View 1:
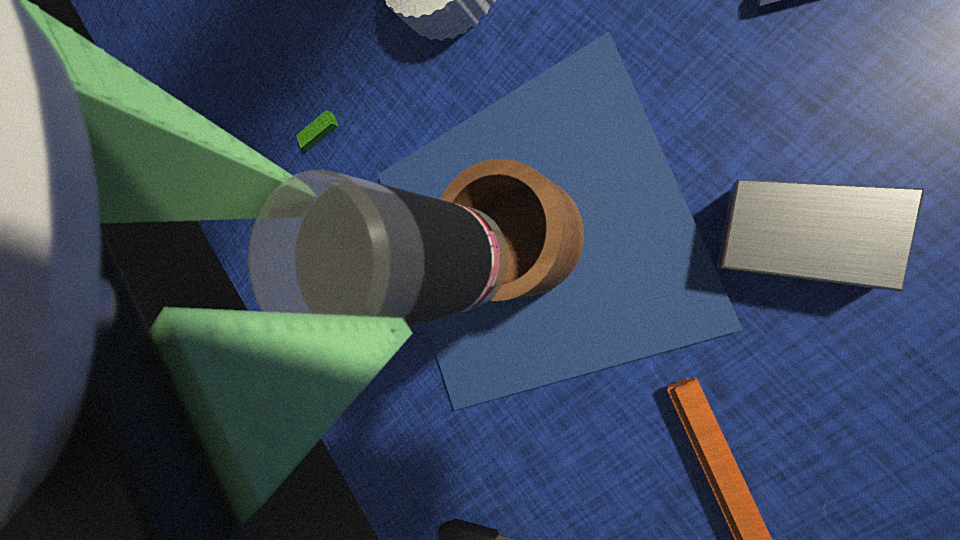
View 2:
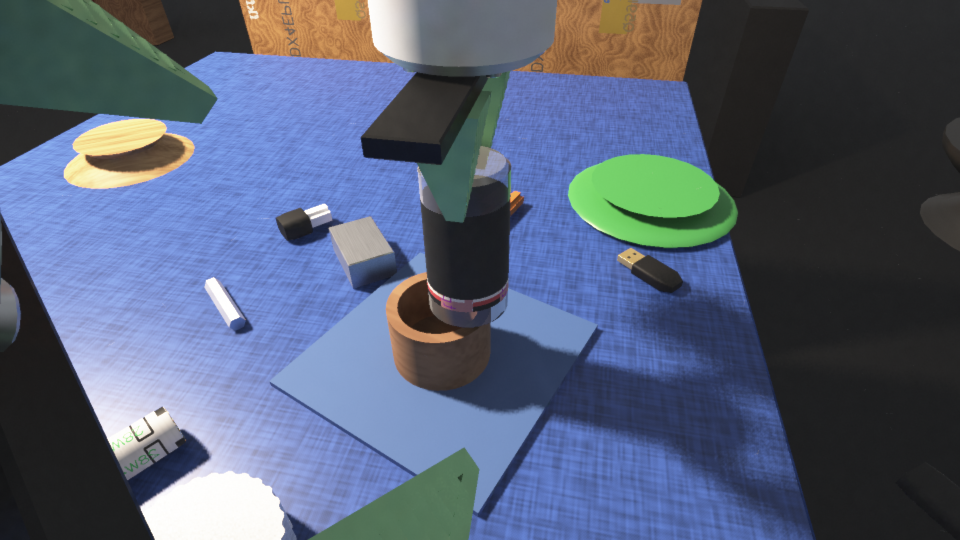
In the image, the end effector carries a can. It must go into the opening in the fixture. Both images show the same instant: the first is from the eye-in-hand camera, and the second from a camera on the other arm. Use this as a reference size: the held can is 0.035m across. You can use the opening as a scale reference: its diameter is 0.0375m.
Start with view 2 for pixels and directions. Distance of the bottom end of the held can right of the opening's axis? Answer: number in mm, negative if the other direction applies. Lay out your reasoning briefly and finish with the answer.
Leading end at [468, 304], opening at [438, 303]
Gap along the axis ≈ 2.3 mm
Pushed straight in, it lands at [468, 308]
Its miss has a component of 30.2 px right
Scale that way ≈ 2.2 px/mm
Offset = 30.2 / 2.2 = 13.7 mm
=> 13.7
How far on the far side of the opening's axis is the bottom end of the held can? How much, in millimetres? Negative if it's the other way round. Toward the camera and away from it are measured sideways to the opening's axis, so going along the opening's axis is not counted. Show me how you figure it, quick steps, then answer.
View 2: leading end at [468, 304], opening at [438, 303]
View 1: leading end at [461, 258], opening at [492, 230]
Let g be the gap along the axis, d the offset away from view 2's camera, and s the offset to the right in view 2
s ≈ 13.7 mm
In view 2 it looks -1.3 mm out along the axis: 0.73 g + 0.68 d - 0.03 s = -1.3
In view 1 it looks 8.2 mm out along the axis: 0.42 g - 0.86 d + 0.29 s = 8.2
Solving: g = 2.3 mm, d = -3.8 mm
=> -3.8
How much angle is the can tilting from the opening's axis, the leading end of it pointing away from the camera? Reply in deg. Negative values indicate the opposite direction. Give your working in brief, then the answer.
If it were straight, the can would be seen about 47° from end-on
It's seen about 50° from end-on
Its rear end leans 50 - 47 = 3° farther from the camera, so its leading end points closer to the camera
=> -3
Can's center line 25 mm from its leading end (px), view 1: [424, 259]
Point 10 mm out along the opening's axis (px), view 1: [479, 227]
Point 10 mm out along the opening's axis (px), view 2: [437, 287]
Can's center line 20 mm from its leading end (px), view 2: [467, 268]
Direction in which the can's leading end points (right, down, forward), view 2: [0.01, 0.81, 0.59]
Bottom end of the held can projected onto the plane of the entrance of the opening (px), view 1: [465, 258]
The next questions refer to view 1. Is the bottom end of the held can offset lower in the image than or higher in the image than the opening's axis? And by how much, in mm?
11.0 mm lower
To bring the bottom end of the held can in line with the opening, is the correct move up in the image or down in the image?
Up
